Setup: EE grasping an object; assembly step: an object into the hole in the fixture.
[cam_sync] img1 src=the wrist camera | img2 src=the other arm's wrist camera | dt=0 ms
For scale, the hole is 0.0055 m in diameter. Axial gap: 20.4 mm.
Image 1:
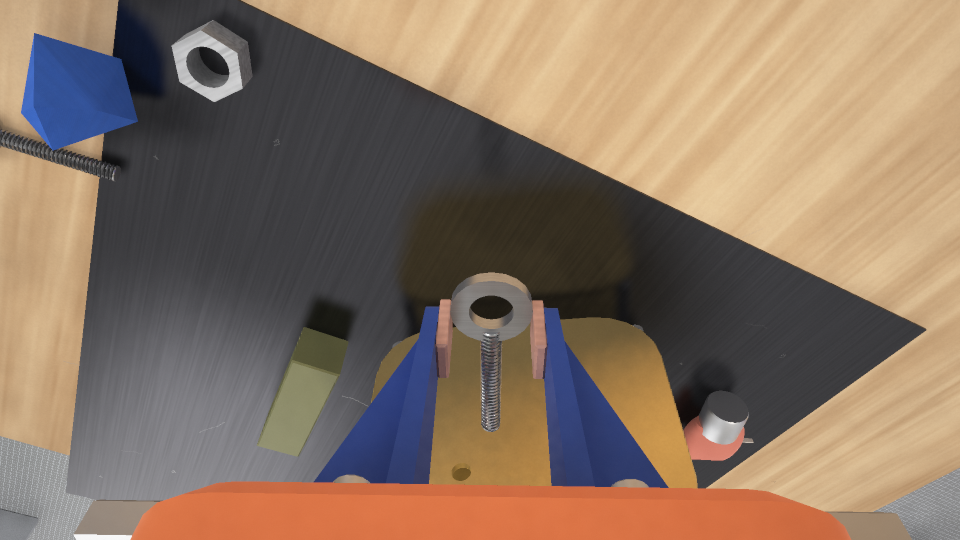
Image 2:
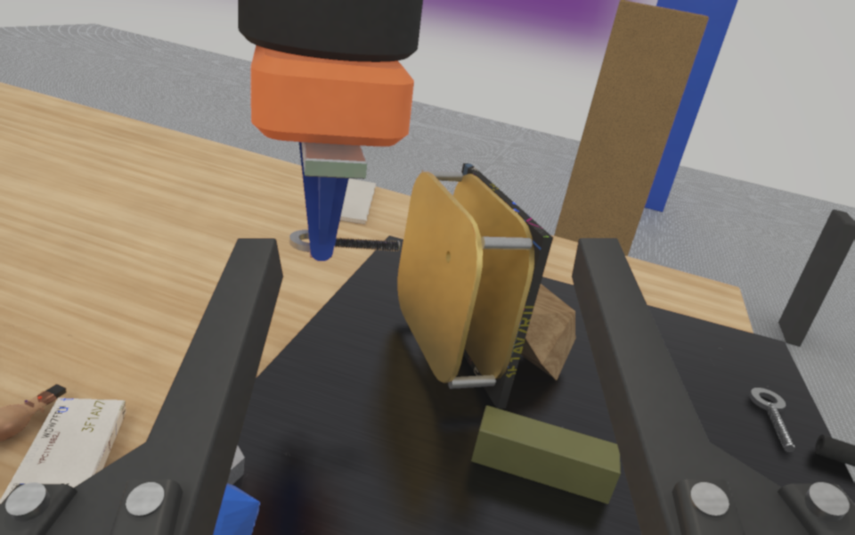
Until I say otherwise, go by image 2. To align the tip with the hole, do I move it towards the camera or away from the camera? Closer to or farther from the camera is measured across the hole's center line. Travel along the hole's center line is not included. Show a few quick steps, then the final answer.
Image 2: tip at [398, 246], hole at [448, 257]
Image 1: tip at [490, 424], hole at [461, 471]
Let g be the gap along the axis, d the offset away from image 2's camera, and s the offset downward in image 2
s ≈ -4.5 mm
In image 2 it looks 22.5 mm out along the axis: 0.92 g + 0.38 d = 22.5
In image 1 it looks 10.1 mm across the axis (right is positive): 0.98 d - 0.19 s = 10.1
Solving: g = 20.6 mm, d = 9.4 mm
Answer: Towards

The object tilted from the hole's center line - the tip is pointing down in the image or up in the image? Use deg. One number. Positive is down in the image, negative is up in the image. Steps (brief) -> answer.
Tip at [398, 246]
30 mm back along its center line: [332, 242]
If it were straight, that would be at [333, 244]
The difference has a component of 2.7 px up in the image
At about 2.28 px/mm, that's 2.7 / 2.28 = 1.2 mm
Its rear end leans asin(1.2 / 30) = 2° that way, so its tip points down in the image
Answer: 2

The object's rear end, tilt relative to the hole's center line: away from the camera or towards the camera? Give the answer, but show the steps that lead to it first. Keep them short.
If it were straight, the object would be seen about 72° from end-on
It's seen about 78° from end-on
Its rear end leans 78 - 72 = 6° away from the camera, so its tip points towards the camera
Answer: Away

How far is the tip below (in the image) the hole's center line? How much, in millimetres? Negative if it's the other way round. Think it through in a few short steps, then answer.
Tip at [398, 246], hole at [448, 257]
Gap along the axis ≈ 20.4 mm
Pushed straight in, it lands at [440, 247]
Its miss has a component of 9.8 px up in the image
Scale that way ≈ 2.19 px/mm
Offset = 9.8 / 2.19 = 4.5 mm
Answer: -4.5
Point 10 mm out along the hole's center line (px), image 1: [455, 450]
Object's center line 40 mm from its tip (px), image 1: [491, 307]
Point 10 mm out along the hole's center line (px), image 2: [427, 256]
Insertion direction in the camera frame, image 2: [0.94, 0.01, 0.35]
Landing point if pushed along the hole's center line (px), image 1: [498, 469]
